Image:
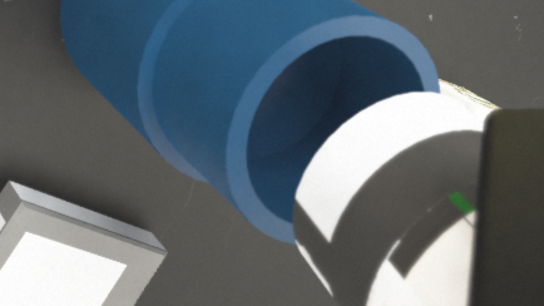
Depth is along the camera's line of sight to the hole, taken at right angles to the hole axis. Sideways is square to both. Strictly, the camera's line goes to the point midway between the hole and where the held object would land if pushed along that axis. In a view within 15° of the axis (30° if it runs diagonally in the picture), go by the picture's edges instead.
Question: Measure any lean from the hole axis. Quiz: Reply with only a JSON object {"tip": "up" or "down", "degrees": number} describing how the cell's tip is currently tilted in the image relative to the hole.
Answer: {"tip": "up", "degrees": 8}
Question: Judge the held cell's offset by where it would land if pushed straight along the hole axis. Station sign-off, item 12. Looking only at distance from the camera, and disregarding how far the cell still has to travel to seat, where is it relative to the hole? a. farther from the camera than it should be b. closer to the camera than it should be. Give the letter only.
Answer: b
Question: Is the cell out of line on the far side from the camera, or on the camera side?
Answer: On the camera side, 1.2 mm.
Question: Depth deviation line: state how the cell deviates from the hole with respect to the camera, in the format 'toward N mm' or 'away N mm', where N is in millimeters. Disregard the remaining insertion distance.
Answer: toward 1.2 mm
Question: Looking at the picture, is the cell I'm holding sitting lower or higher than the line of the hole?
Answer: lower
